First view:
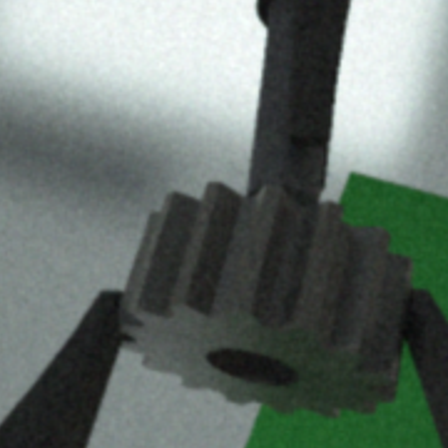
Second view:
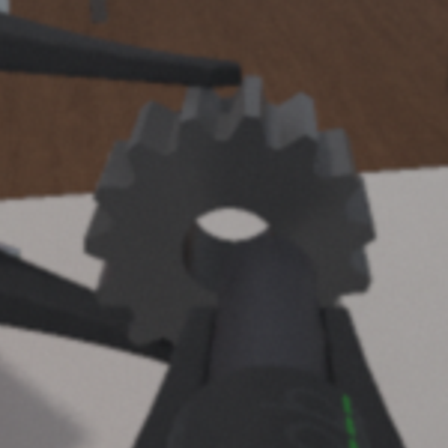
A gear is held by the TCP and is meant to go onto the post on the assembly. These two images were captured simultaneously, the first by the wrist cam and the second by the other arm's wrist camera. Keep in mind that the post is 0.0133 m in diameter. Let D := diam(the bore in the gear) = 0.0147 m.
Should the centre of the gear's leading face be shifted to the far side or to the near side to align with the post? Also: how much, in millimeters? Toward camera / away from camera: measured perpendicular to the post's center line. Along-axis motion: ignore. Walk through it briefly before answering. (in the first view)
The first view: leading end at (279, 256), post at (282, 204)
The second view: leading end at (230, 253), post at (268, 281)
Let g be the gap along the axis, d the offset away from the first view's camera, and s the offset to the right in the first view
s ≈ 0.4 mm
In the first view it looks 8.5 mm out along the axis: 0.87 g + 0.49 d = 8.5
In the second view it looks -5.9 mm across the axis (right is positive): 1.0 d + 0.03 s = -5.9
Solving: g = 13.1 mm, d = -5.9 mm
Final answer: 5.9 mm to the far side
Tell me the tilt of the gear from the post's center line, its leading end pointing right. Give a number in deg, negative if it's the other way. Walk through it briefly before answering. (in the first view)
Leading end at (279, 256)
10 mm back along its center line: (266, 311)
If it were straight, that would be at (274, 312)
The difference has a component of 8.2 px left
At about 6.31 px/mm, that's 8.2 / 6.31 = 1.3 mm
Its back end leans asin(1.3 / 10) = 7° that way, so its leading end points right
Final answer: +7
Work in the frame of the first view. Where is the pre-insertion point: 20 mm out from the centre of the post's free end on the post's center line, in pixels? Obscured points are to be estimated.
(272, 308)
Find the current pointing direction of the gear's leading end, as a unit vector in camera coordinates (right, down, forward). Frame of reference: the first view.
[0.22, -0.86, 0.47]
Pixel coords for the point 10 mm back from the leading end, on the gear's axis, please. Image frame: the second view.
(232, 225)
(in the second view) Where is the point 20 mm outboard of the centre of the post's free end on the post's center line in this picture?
(268, 235)
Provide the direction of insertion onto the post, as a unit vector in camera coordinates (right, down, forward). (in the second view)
[0.00, 0.29, -0.96]
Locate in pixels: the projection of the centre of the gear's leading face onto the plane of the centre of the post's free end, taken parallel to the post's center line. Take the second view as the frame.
(226, 285)
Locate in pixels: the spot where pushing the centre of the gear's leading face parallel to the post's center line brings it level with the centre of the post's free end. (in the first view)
(286, 187)
